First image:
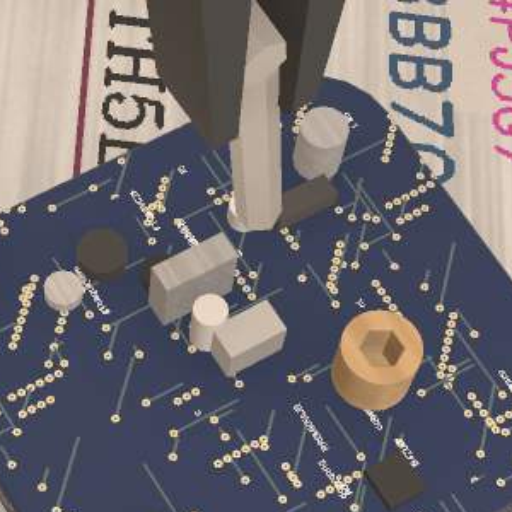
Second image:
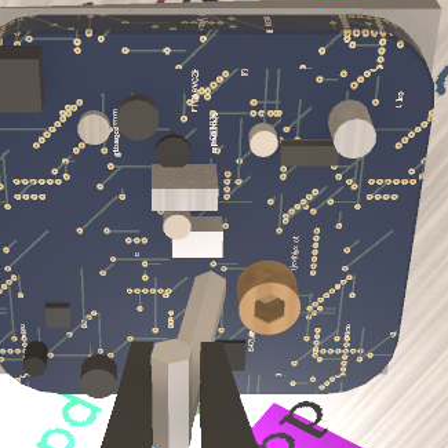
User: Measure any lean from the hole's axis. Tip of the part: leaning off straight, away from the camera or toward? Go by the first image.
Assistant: Away

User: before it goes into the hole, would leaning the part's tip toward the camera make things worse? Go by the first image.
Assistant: no

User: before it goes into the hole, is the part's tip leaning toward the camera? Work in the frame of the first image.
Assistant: no

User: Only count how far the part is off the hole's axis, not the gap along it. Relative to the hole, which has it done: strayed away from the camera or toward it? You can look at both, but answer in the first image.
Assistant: away

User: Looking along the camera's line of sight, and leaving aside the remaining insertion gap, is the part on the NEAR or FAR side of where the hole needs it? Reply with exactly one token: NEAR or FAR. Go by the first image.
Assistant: FAR

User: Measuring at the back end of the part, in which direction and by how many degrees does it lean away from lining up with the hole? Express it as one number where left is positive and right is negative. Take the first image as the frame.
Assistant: +6°

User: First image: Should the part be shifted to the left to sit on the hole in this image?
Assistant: No

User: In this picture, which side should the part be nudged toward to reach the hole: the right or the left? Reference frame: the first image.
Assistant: It should be nudged toward the right.

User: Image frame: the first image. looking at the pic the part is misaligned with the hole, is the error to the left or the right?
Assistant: to the left
